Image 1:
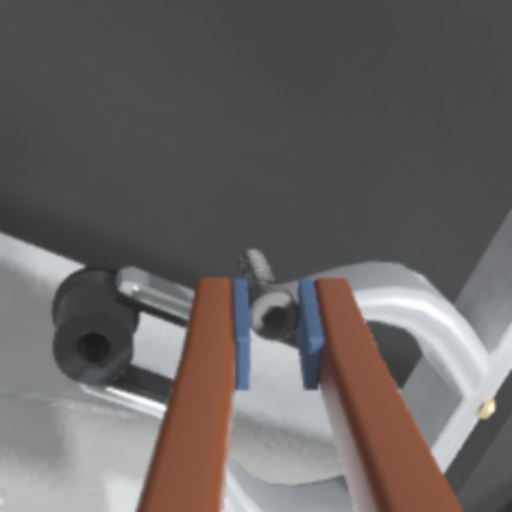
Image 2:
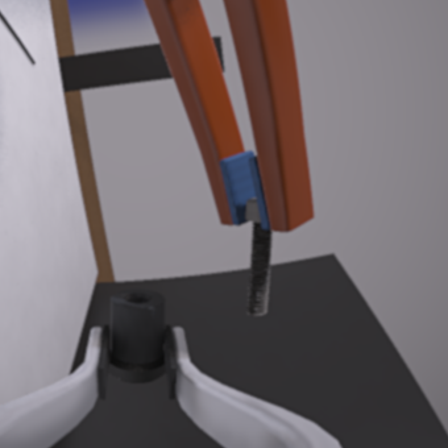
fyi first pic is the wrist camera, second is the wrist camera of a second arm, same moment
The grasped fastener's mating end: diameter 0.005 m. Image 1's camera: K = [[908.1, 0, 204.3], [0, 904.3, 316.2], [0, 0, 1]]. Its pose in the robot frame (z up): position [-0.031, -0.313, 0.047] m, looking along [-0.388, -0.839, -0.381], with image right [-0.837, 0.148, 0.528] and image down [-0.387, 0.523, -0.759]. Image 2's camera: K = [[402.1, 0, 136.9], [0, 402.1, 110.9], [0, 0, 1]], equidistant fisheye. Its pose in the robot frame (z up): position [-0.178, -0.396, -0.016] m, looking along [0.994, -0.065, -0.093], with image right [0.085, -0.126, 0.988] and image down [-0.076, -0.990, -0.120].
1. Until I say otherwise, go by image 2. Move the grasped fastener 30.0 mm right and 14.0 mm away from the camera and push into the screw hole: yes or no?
No. That move goes the wrong way. Shift the grasped fastener 30.0 mm left and 14.0 mm away from the camera. Then slide it straight in.
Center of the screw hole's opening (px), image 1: (93, 349)
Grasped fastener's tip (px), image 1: (251, 262)
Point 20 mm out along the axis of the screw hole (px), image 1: (89, 397)
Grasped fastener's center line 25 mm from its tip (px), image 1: (272, 313)
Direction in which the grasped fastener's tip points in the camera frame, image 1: [-0.08, -0.36, 0.93]
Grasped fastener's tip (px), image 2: (256, 311)
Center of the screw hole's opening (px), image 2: (138, 298)
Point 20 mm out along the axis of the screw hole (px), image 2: (139, 228)
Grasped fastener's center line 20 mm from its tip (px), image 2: (262, 231)
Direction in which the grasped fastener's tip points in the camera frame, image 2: [-0.01, 1.00, -0.08]
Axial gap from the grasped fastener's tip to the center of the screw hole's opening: 2.7 mm
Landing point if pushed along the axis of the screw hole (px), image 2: (255, 322)
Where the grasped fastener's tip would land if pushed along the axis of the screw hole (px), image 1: (249, 258)
